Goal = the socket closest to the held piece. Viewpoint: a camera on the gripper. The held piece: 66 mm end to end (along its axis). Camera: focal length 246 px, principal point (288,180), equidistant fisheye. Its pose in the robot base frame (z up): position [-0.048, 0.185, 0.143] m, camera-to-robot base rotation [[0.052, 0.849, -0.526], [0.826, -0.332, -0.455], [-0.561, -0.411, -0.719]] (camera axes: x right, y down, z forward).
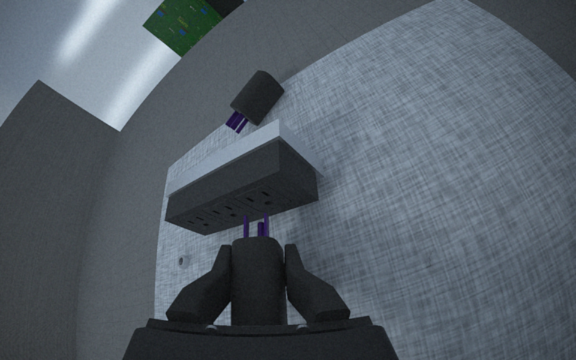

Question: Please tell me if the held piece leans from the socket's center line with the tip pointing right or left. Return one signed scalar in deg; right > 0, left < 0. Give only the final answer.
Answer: -0.5

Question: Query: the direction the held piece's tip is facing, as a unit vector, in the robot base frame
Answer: [-1.00, -0.03, -0.03]

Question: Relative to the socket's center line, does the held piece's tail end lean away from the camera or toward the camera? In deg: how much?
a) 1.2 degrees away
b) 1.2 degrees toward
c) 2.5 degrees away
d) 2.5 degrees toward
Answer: d

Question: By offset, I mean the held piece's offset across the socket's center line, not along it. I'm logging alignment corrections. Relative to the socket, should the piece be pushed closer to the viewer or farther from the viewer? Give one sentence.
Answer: It should be pushed closer to the viewer.

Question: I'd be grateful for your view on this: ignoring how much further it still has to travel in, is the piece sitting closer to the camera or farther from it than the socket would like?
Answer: farther

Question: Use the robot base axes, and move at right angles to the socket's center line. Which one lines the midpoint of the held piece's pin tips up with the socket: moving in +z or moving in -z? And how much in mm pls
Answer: 1.1 mm +z

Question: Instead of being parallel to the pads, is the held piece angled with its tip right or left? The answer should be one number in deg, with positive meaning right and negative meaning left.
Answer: 0.0

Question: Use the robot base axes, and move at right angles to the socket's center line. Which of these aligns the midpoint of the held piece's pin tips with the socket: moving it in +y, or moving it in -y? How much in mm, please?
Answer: 4.6 mm +y

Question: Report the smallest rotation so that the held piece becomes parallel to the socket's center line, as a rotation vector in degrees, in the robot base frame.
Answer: [0, 2, -2]

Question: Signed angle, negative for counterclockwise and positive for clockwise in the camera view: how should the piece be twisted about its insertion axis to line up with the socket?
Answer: -24.5°

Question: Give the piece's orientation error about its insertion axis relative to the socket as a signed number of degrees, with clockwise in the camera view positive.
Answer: 24.5°
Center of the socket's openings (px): (263,199)
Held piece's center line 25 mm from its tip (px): (259,257)
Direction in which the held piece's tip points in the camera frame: [-0.06, -0.83, 0.56]
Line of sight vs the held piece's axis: 65.0 degrees
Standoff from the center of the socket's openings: 11.8 mm
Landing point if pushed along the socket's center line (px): (258,202)
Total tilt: 2.6 degrees
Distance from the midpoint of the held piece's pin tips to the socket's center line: 4.7 mm
